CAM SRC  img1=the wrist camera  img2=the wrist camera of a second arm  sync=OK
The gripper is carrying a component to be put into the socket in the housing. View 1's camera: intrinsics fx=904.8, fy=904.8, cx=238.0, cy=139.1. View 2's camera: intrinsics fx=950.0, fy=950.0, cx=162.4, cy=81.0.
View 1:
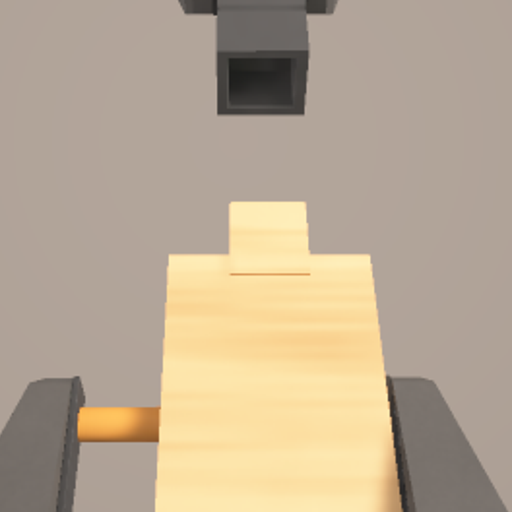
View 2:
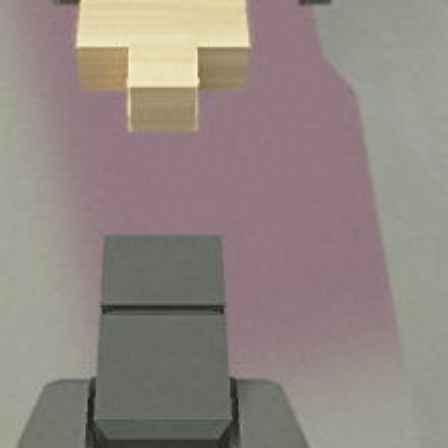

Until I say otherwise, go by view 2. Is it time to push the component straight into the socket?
Yes. It's lined up and straight, so guide it straight in.
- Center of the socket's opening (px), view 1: (261, 84)
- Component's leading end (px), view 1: (266, 223)
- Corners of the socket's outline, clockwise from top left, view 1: (229, 60), (296, 60), (292, 107), (229, 107)
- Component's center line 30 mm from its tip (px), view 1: (273, 437)
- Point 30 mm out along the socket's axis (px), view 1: (267, 242)
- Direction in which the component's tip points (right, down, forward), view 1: [-0.01, -0.74, 0.67]
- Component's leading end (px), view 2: (162, 109)
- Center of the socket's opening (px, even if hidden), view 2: (162, 268)
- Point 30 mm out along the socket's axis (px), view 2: (162, 93)
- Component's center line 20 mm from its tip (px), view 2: (162, 17)
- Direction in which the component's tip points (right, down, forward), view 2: [0.00, 0.71, -0.71]
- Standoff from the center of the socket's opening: 26.8 mm
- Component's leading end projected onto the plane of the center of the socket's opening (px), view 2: (162, 268)
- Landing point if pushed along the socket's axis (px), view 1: (261, 84)
